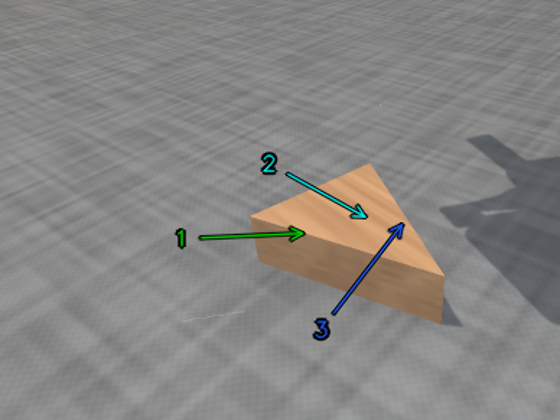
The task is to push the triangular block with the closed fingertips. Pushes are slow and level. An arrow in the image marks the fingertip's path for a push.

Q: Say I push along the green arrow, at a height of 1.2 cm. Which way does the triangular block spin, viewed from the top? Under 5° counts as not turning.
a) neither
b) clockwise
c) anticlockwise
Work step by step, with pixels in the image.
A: The push goes from (200, 237) to (302, 233).
In the image, it goes mostly right.
The center of mass is at (352, 236). Projected to the push's height, it's at (351, 228).
The push's line passes through the center of mass.
Pushing right, through the center of mass, slides it with almost no turn.
Answer: a
